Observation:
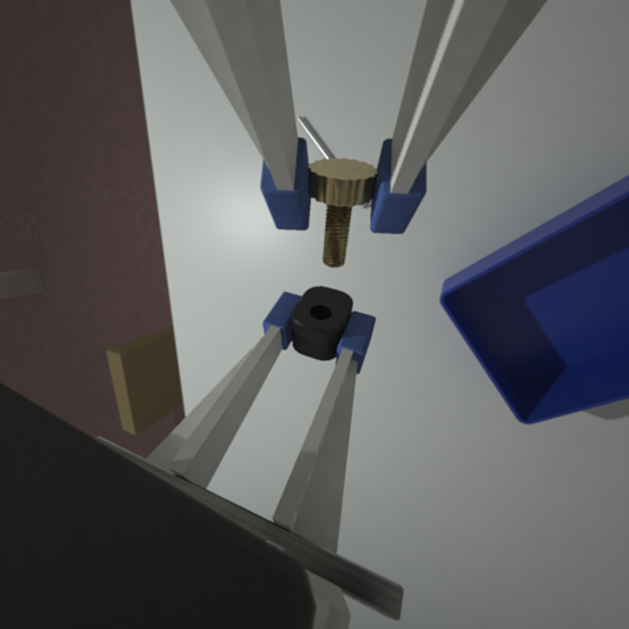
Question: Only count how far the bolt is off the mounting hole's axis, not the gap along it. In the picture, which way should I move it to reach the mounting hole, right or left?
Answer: left
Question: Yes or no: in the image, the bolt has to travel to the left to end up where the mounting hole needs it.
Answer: Yes
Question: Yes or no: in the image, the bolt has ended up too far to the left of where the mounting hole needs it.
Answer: No
